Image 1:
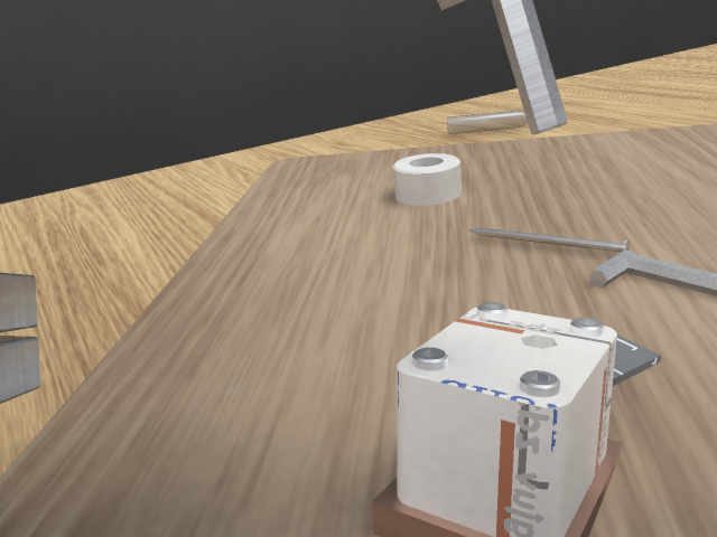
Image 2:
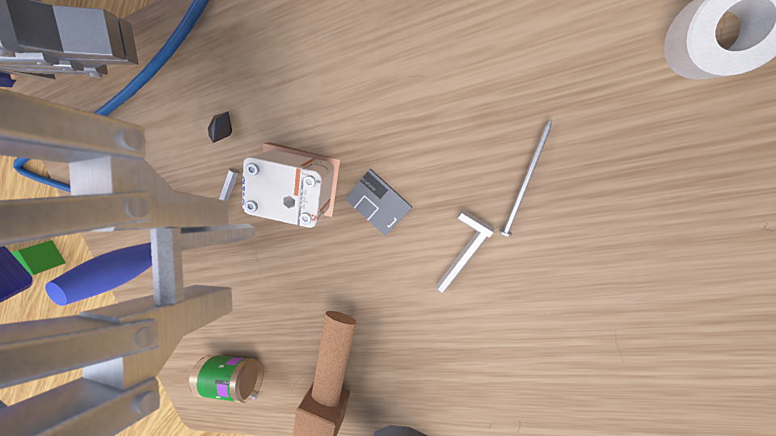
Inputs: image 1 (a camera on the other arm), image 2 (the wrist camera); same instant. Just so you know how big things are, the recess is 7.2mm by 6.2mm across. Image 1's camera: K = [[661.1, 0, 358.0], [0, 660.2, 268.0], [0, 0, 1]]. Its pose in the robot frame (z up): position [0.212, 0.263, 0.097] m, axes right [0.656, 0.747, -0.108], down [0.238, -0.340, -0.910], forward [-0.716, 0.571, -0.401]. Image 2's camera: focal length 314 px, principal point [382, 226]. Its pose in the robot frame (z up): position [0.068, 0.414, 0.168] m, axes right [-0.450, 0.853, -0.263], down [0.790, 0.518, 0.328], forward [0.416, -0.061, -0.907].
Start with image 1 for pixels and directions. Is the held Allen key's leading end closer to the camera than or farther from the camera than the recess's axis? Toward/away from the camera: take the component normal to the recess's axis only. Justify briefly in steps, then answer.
Image 1: tip at [549, 129], recess at [539, 341]
Image 2: tip at [248, 231], recess at [289, 202]
Let g be the gap along the axis, d the offset away from image 1's camera, and s the offset to the right in image 1
s ≈ -0.3 mm
In image 1 it looks 36.9 mm out along the axis: 0.93 g + 0.37 d = 36.9
In image 2 it looks 19.6 mm out along the axis: 0.47 g - 0.75 d + 0.46 s = 19.6
Solving: g = 40.1 mm, d = -1.2 mm
=> closer
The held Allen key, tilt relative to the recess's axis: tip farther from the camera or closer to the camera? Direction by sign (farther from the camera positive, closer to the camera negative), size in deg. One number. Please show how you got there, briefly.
If it were straight, the held Allen key would be seen about 86° from end-on
It's seen about 91° from end-on
Its rear end leans 91 - 86 = 5° farther from the camera, so its tip points closer to the camera
=> -5
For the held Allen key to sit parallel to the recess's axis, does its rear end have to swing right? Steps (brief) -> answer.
Tip at [549, 129]
20 mm back along its center line: [516, 17]
If it were straight, that would be at [556, 7]
The difference has a component of 40.0 px left
At about 6.12 px/mm, that's 40.0 / 6.12 = 6.5 mm
Its rear end leans asin(6.5 / 20) = 19° that way, so its tip points right
=> yes
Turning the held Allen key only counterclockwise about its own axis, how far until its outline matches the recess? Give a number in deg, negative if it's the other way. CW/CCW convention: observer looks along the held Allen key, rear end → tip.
-14
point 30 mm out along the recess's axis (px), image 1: [548, 186]
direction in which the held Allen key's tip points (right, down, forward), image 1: [0.31, 0.95, 0.09]
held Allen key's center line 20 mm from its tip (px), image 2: [220, 234]
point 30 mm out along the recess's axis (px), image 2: [262, 222]
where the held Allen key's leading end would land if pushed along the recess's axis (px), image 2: [287, 201]
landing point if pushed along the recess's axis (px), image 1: [537, 343]
